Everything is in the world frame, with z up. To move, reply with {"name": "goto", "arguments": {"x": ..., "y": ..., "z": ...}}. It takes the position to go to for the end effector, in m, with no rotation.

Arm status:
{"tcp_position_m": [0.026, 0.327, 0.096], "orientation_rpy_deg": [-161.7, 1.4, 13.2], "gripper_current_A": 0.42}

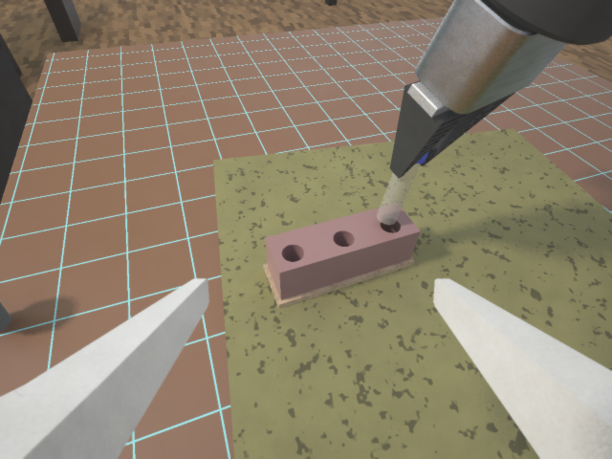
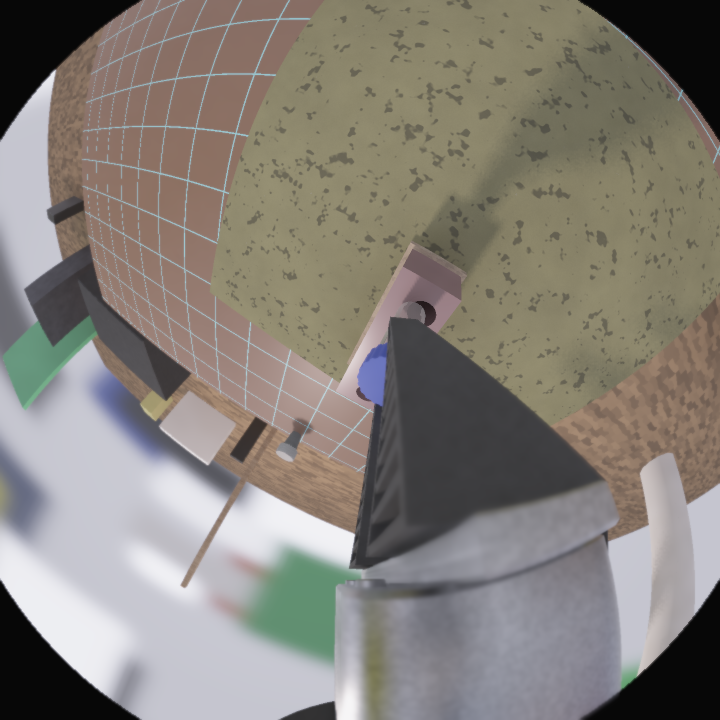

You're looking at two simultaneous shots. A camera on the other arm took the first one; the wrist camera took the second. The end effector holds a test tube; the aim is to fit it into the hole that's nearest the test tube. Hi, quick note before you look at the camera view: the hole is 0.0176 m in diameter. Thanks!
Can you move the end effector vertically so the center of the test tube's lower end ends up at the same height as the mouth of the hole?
{"name": "goto", "arguments": {"x": 0.026, "y": 0.327, "z": 0.093}}

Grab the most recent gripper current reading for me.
0.42 A
